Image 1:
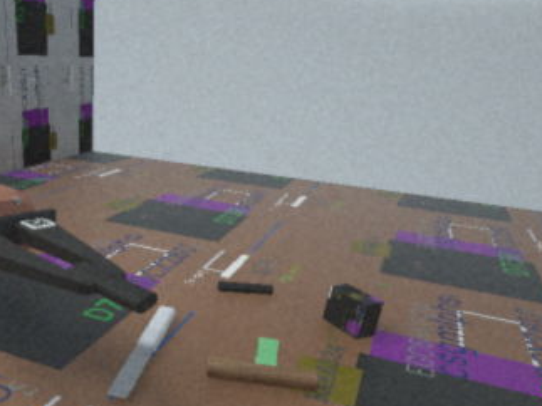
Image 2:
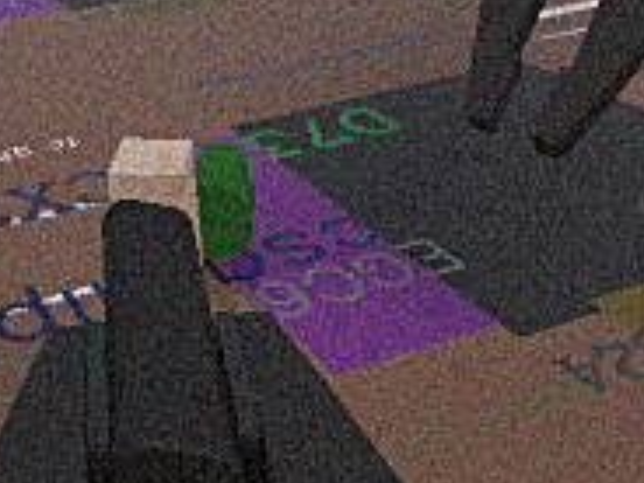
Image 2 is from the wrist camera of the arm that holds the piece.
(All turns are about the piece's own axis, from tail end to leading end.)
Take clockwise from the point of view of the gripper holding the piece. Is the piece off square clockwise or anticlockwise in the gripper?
Clockwise
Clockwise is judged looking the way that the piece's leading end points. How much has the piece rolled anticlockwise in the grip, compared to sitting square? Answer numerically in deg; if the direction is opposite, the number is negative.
-14
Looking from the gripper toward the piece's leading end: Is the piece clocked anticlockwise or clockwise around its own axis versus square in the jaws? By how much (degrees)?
14° clockwise
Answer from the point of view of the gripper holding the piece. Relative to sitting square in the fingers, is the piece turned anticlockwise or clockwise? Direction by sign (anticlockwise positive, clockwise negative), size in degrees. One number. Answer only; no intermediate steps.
-14
